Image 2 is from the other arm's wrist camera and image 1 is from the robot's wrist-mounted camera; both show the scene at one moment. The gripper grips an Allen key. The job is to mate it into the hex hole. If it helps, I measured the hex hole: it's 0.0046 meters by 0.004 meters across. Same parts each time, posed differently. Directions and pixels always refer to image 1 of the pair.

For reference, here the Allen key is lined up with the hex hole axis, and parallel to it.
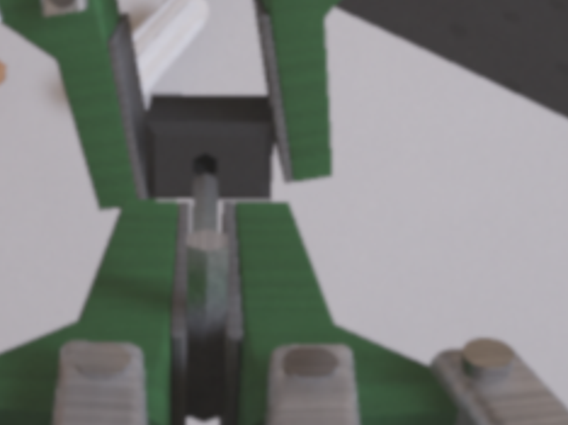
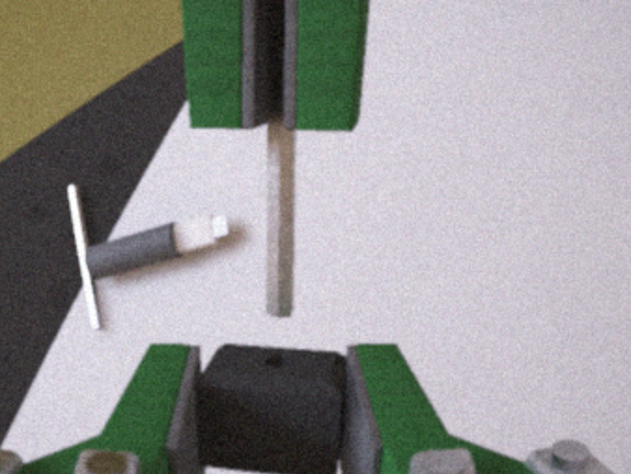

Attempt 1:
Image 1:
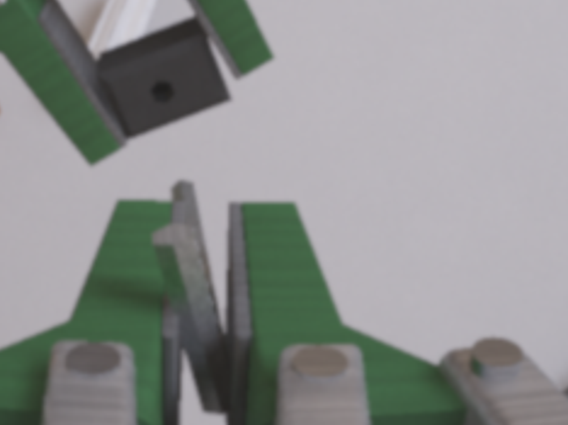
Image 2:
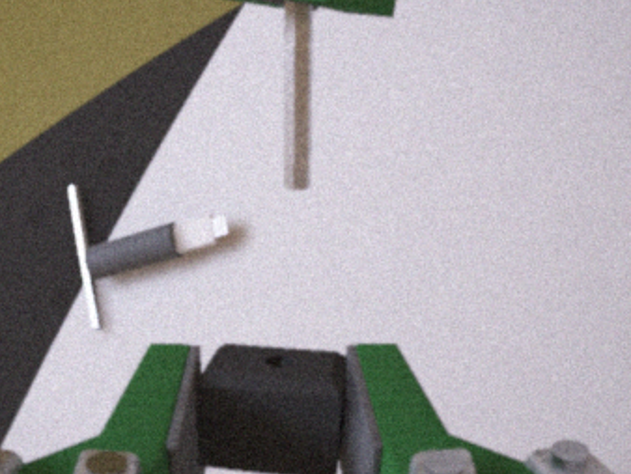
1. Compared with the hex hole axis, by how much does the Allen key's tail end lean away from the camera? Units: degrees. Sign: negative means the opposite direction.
-3
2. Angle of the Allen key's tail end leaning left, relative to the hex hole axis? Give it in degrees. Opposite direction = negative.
+1
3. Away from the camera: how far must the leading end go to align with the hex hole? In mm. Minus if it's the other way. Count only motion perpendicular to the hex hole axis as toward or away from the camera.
-8.1
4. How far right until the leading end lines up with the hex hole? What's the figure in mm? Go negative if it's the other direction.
-0.4
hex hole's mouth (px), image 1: [162, 92]

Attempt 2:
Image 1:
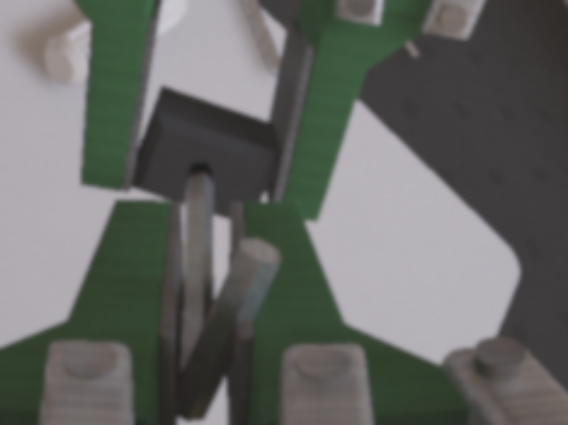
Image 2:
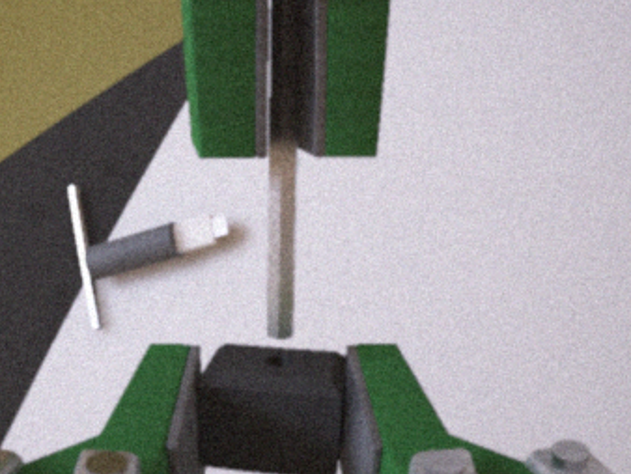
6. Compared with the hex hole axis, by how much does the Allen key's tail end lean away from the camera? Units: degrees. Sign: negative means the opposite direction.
0
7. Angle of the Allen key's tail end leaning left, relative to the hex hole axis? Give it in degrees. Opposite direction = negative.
0
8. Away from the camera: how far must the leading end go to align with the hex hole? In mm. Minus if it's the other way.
0.0
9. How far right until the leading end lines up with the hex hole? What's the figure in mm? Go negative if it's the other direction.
+0.1
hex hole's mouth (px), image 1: [200, 173]
